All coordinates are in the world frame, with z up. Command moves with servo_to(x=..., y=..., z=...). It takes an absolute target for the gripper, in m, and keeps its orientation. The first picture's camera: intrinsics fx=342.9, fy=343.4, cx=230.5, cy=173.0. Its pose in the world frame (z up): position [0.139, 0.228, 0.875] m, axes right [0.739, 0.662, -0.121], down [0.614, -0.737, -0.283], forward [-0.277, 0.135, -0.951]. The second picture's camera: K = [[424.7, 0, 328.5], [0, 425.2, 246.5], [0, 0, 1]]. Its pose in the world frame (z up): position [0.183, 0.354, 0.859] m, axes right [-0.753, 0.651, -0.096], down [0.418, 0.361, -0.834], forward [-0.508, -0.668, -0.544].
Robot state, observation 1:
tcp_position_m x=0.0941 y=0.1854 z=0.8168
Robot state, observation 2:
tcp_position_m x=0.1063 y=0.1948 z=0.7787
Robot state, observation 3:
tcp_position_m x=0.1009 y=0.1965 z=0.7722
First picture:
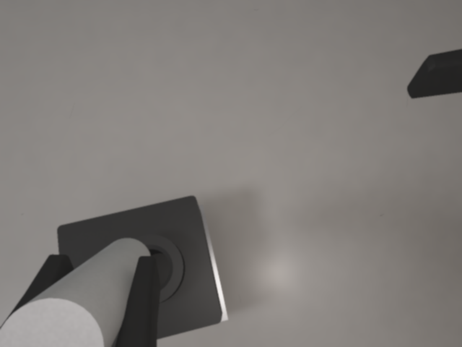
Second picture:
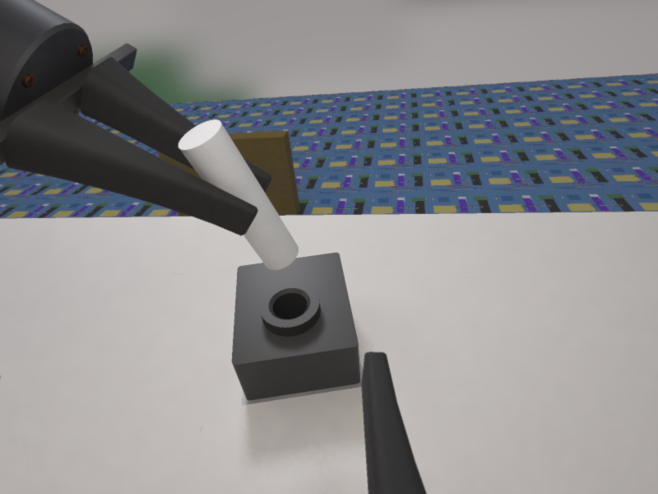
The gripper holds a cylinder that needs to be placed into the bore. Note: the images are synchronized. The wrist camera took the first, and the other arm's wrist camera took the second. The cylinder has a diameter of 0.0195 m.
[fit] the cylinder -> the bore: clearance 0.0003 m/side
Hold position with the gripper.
servo_to(x=0.1009, y=0.1965, z=0.7722)
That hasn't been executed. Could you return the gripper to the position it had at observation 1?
servo_to(x=0.0941, y=0.1854, z=0.8168)
